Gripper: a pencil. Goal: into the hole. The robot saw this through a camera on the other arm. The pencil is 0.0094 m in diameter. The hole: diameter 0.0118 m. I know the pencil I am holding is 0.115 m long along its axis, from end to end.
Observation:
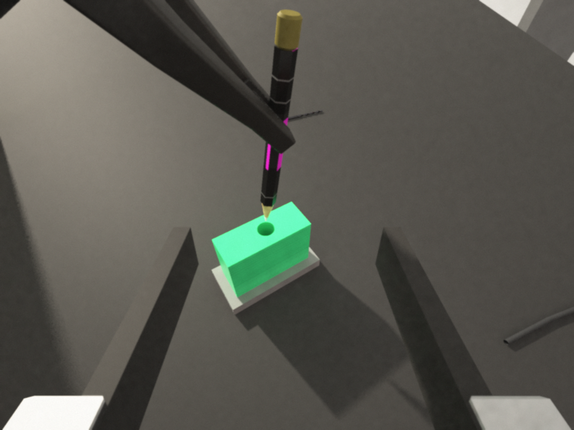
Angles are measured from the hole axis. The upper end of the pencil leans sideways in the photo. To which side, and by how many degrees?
Right, 8°
